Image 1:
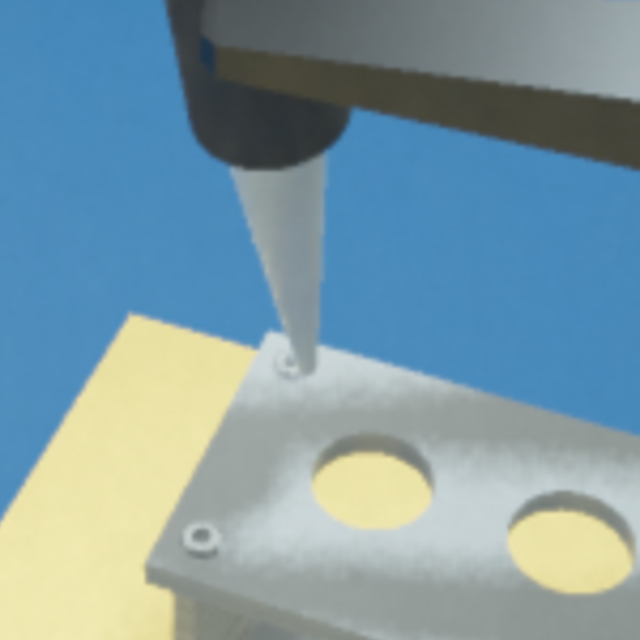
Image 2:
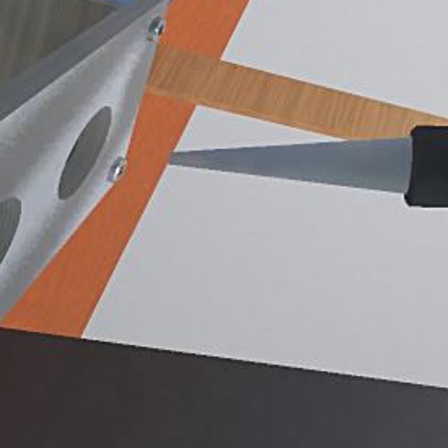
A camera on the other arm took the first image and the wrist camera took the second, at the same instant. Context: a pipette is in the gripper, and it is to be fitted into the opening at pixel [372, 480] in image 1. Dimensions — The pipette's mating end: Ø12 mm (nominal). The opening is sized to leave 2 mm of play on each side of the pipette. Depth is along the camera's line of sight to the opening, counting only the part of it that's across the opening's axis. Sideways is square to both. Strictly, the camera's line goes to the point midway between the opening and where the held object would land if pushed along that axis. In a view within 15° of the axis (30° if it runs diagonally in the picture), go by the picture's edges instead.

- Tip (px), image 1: (307, 367)
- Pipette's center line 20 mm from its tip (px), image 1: (294, 272)
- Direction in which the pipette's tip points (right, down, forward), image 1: [0.12, 0.55, 0.83]
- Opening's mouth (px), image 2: (86, 151)
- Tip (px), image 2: (169, 158)
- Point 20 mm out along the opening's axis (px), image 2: (207, 177)
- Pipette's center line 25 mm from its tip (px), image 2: (302, 161)
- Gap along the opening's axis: 10.6 mm
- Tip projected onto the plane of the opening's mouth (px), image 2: (111, 145)
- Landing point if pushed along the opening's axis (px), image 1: (304, 423)
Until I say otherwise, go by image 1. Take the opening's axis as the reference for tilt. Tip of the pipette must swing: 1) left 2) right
1
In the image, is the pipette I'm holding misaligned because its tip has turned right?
Yes
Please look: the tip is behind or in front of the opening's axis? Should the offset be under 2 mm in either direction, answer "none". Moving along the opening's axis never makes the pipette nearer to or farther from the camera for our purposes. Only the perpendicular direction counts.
Behind
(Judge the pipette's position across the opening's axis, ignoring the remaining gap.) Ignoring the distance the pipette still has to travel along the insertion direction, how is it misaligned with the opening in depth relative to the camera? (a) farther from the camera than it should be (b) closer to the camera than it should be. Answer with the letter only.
a
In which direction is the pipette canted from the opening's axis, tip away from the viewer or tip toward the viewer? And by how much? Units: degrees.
10° away
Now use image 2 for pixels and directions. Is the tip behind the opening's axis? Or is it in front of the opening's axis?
Behind
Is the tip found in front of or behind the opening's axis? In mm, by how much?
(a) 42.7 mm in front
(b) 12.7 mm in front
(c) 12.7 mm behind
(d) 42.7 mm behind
c
